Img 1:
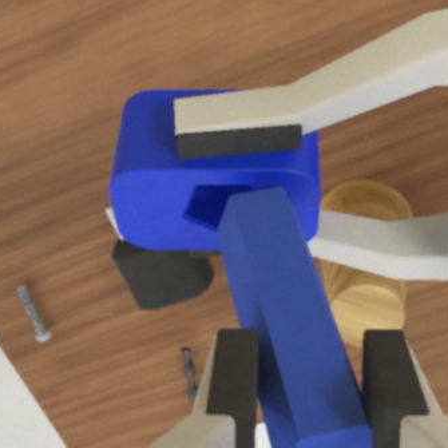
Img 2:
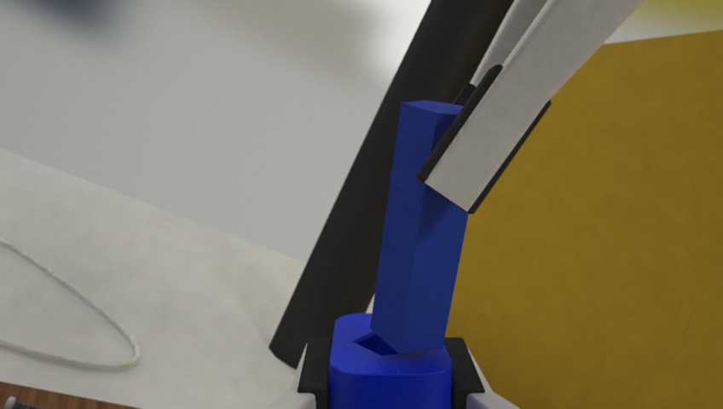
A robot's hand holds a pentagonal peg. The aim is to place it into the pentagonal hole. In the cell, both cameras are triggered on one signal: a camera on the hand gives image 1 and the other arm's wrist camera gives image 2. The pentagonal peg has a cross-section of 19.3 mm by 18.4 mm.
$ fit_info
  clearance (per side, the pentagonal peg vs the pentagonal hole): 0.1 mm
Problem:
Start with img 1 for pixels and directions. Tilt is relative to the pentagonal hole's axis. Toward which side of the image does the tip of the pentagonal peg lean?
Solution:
Left

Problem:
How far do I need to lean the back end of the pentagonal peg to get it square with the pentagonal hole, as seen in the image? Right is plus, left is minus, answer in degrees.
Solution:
-13°

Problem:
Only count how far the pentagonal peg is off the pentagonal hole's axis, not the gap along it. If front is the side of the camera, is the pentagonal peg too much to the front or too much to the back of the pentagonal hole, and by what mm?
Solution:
Too much to the front, 4 mm.

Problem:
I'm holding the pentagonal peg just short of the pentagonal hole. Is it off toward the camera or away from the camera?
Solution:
It's off toward the camera.

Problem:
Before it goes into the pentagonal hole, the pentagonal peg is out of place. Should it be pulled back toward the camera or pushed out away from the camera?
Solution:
Pushed out

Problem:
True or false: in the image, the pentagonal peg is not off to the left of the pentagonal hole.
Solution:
True

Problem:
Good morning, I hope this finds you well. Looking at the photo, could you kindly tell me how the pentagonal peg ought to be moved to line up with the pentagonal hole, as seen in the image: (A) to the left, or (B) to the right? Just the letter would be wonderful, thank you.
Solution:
A

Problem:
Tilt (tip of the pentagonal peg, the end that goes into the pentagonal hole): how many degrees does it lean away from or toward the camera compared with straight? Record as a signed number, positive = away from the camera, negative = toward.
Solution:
7°

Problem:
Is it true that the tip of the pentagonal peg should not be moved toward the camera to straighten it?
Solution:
No

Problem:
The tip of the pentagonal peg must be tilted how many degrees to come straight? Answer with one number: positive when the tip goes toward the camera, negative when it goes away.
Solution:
+7°
